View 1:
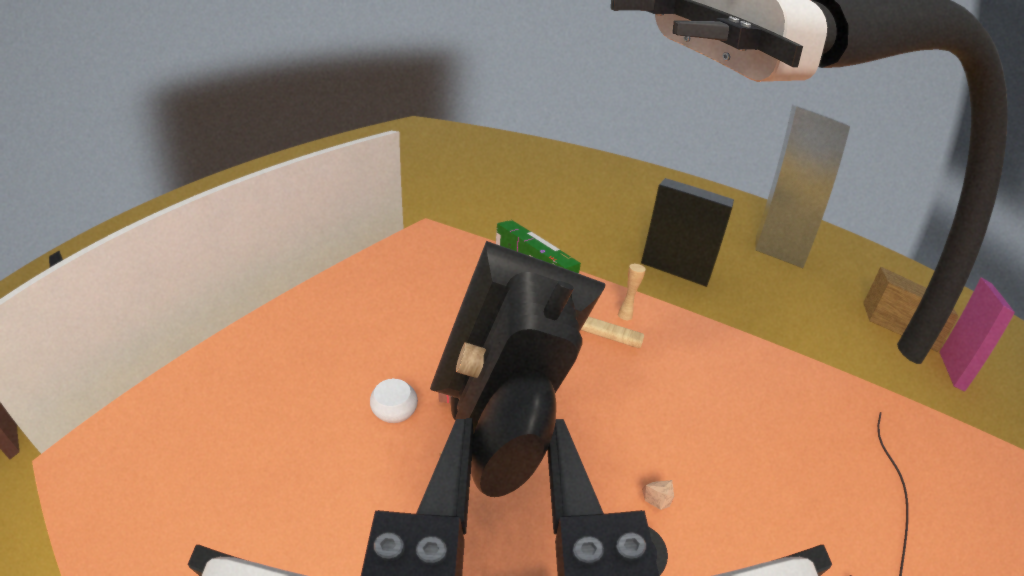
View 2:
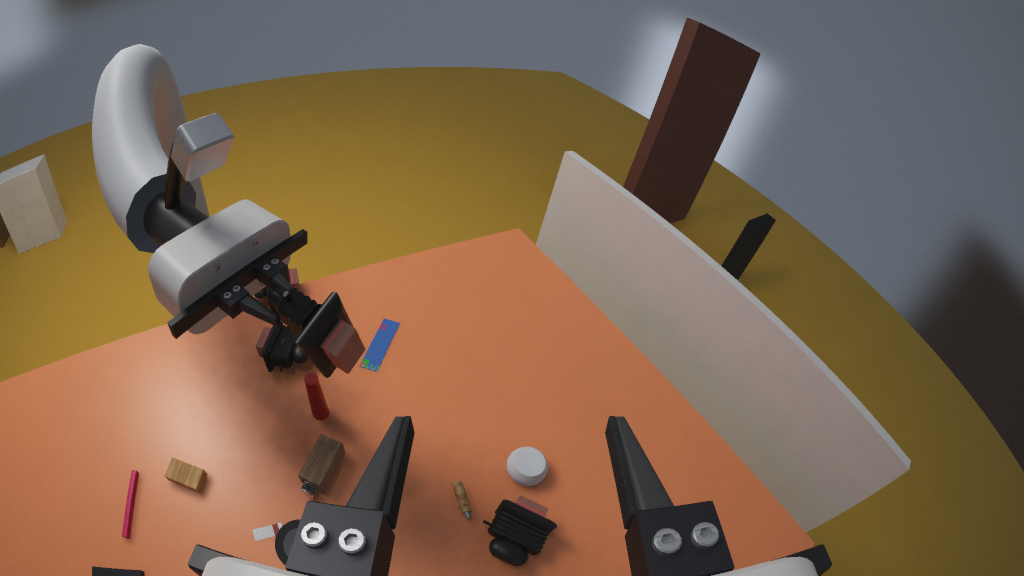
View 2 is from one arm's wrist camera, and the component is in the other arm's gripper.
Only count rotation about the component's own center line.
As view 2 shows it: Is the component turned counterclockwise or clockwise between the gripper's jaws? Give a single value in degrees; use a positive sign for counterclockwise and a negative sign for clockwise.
21
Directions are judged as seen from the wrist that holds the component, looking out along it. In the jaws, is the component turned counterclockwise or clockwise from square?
clockwise
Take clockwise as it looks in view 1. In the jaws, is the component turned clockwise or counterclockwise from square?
clockwise
